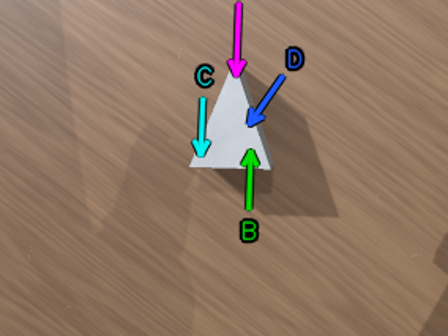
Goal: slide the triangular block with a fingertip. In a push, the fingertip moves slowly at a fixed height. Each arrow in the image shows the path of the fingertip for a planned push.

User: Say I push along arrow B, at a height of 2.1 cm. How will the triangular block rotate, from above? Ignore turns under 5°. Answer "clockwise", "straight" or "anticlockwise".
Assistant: anticlockwise
